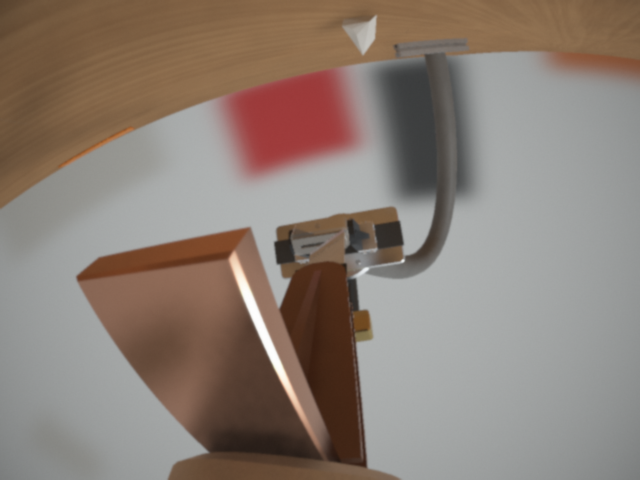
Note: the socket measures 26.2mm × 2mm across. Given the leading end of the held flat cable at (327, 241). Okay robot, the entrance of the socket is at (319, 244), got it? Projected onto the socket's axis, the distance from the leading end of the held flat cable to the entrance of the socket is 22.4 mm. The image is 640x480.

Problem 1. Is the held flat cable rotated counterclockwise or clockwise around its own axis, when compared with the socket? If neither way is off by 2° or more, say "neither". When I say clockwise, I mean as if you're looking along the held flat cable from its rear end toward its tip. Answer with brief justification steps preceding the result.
Across its tip, its midline runs from (311, 252) to (344, 229)
Matched to the socket, that would run from (306, 244) to (348, 238)
So it's rolled about 28° counterclockwise
So: Counterclockwise
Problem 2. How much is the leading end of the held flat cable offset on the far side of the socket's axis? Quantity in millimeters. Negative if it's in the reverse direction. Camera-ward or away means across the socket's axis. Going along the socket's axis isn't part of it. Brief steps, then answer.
Tip at (327, 241), socket at (319, 244)
Gap along the axis ≈ 22.4 mm
Pushed straight in, it lands at (329, 226)
Its miss has a component of 19.1 px closer to the camera
Scale that way ≈ 1.37 px/mm
Offset = 19.1 / 1.37 = 13.9 mm
So: -13.9
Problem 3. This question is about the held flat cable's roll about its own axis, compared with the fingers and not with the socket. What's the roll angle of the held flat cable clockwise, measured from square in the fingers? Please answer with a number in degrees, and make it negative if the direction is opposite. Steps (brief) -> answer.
Across its tip, its midline runs from (311, 252) to (344, 229)
Square in the fingers, that would run from (306, 244) to (348, 238)
So it's rolled about 28° counterclockwise
So: -28
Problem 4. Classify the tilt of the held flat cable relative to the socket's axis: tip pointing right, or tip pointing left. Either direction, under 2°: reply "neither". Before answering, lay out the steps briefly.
Tip at (327, 241)
20 mm back along its center line: (325, 258)
If it were straight, that would be at (325, 258)
The difference has a component of 0.0 px right
At about 1.91 px/mm, that's 0.0 / 1.91 = 0.0 mm
Its rear end leans asin(0.0 / 20) = 0° that way
So: neither
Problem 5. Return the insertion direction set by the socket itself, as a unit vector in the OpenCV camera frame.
[0.07, -0.44, 0.90]
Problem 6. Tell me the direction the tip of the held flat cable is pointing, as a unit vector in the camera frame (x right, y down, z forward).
[0.07, -0.44, 0.90]
